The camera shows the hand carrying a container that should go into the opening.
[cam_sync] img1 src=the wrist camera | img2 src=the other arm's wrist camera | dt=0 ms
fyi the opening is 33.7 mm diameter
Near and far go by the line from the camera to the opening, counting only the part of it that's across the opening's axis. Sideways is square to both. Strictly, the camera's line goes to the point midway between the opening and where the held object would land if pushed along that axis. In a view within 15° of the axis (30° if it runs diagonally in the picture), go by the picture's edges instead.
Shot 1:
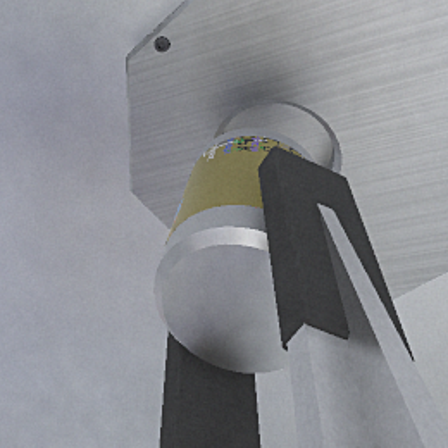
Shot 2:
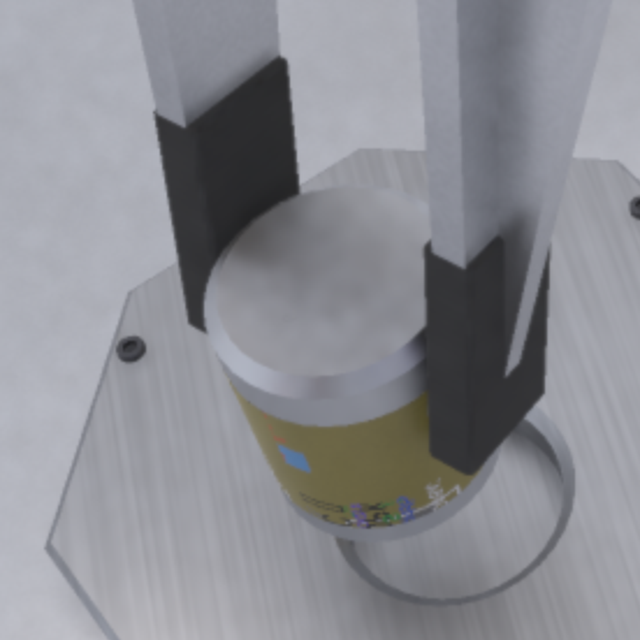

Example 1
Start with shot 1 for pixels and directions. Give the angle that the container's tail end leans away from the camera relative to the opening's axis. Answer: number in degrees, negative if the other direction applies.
-2
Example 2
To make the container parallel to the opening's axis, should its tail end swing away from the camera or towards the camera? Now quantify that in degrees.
2° away
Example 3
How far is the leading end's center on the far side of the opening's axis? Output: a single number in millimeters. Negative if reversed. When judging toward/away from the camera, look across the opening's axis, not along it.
-5
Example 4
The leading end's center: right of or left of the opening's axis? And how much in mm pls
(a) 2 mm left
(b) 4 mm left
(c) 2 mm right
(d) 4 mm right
b
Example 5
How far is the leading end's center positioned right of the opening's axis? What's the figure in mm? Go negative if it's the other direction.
-4
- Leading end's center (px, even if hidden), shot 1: (256, 182)
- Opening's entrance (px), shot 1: (275, 158)
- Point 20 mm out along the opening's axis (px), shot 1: (271, 199)
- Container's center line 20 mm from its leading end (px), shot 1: (249, 233)
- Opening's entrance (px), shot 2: (453, 490)
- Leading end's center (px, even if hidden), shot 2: (391, 443)
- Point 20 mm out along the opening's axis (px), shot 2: (436, 426)
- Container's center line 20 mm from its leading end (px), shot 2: (365, 370)
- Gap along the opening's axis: 22 mm
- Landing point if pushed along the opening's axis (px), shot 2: (412, 512)
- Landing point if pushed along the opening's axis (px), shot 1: (262, 140)
